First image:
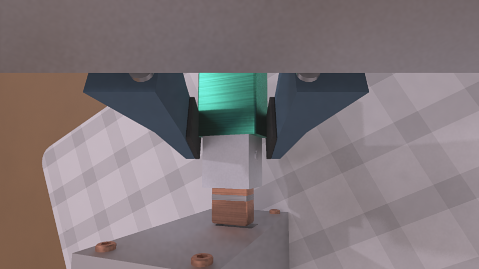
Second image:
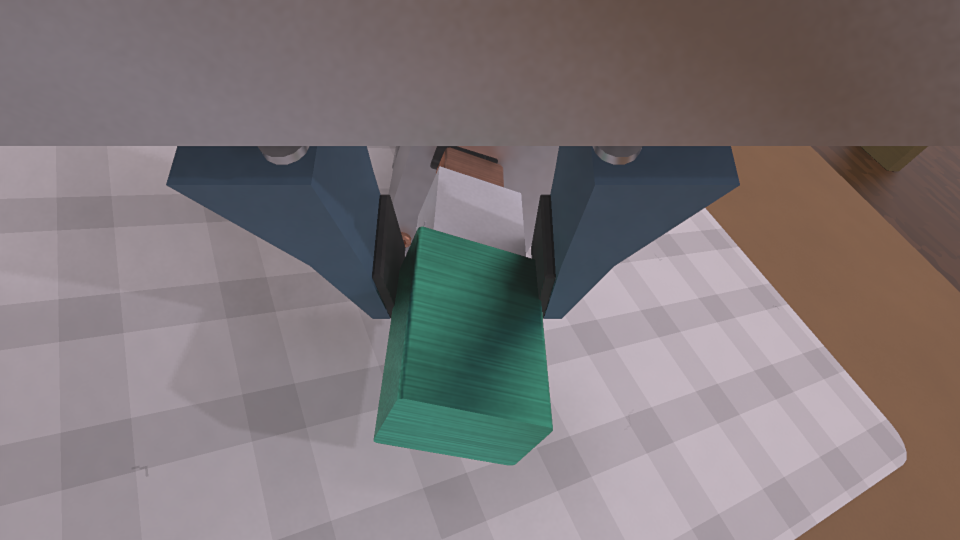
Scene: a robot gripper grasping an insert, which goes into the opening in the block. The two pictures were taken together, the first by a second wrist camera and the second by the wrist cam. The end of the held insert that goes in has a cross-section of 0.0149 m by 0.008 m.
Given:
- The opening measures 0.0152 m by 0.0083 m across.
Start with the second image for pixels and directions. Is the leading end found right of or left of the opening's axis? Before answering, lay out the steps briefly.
Leading end at [469, 168], opening at [463, 163]
Gap along the axis ≈ 0.5 mm
Pushed straight in, it lands at [469, 166]
Its miss has a component of 6.0 px right
Scale that way ≈ 4.09 px/mm
Offset = 6.0 / 4.09 = 1.5 mm
So: right
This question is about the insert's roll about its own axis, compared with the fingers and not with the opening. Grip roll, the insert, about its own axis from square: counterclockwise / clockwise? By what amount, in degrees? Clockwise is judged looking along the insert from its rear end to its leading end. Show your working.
Across its leading end, its midline runs from [442, 159] to [496, 177]
Square in the fingers, that would run from [440, 168] to [498, 168]
So it's rolled about 22° clockwise
So: clockwise, 22 degrees
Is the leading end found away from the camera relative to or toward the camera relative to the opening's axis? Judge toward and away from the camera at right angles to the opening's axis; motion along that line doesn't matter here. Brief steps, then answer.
The second image: leading end at [469, 168], opening at [463, 163]
The first image: leading end at [232, 222], opening at [236, 224]
Let g be the gap along the axis, d the offset away from the second image's camera, and s the offset to the right in the second image
s ≈ 1.5 mm
In the second image it looks 1.0 mm out along the axis: 0.59 g + 0.81 d - 0.01 s = 1.0
In the first image it looks 0.7 mm out along the axis: 0.98 g + 0.2 d + 0.01 s = 0.7
Solving: g = 0.5 mm, d = 0.9 mm
So: away
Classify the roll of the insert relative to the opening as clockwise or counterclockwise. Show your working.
Across its leading end, its midline runs from [442, 159] to [496, 177]
Matched to the opening, that would run from [442, 159] to [496, 176]
So it's rolled about 2° clockwise
So: clockwise
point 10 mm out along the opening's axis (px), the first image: [236, 198]
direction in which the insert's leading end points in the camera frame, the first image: [0.00, 0.99, -0.12]
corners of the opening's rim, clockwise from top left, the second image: [439, 140], [499, 159], [486, 184], [429, 167]
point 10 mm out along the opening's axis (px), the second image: [462, 189]
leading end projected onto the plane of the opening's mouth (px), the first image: [232, 224]
